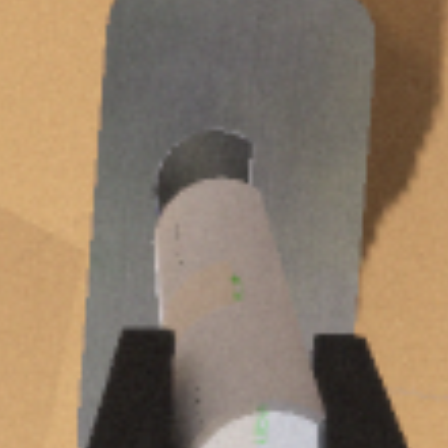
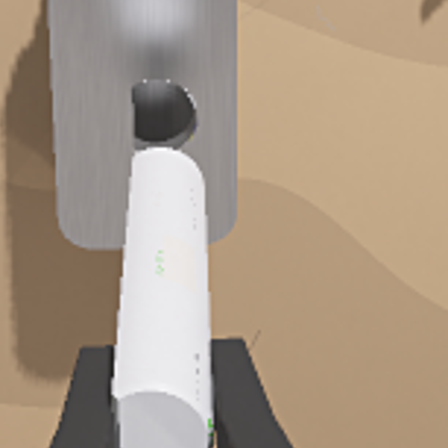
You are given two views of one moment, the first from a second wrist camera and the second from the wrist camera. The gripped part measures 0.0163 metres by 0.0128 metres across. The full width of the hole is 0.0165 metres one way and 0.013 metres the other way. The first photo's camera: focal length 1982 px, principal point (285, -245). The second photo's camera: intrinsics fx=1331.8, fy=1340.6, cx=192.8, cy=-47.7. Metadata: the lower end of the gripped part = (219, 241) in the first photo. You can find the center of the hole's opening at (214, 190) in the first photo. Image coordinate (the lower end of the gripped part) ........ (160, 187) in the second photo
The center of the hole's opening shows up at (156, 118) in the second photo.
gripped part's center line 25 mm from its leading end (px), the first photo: (232, 306)
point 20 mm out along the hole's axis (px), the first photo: (217, 223)
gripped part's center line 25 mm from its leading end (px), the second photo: (157, 252)
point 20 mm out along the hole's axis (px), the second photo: (158, 163)
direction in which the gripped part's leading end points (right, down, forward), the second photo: [-0.01, -0.26, 0.97]
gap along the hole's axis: 2.95 cm
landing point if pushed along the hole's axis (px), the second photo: (156, 118)
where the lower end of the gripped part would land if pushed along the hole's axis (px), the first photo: (215, 190)
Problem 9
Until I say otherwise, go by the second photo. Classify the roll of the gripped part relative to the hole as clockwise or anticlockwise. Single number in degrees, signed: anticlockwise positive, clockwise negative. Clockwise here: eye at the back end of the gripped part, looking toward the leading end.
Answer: 1
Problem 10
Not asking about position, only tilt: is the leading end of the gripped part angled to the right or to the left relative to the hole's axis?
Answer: right
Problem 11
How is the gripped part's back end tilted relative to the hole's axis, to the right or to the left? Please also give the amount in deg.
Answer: 2 degrees left
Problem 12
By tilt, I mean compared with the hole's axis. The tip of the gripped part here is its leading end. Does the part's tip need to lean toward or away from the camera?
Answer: It needs to lean toward the camera.
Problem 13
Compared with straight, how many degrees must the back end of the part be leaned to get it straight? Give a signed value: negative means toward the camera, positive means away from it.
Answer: +3°
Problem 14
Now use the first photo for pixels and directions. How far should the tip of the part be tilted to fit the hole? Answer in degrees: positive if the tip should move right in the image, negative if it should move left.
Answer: +2°
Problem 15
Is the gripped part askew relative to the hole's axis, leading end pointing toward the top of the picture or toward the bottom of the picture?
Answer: up
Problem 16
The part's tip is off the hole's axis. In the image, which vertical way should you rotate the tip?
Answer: Down
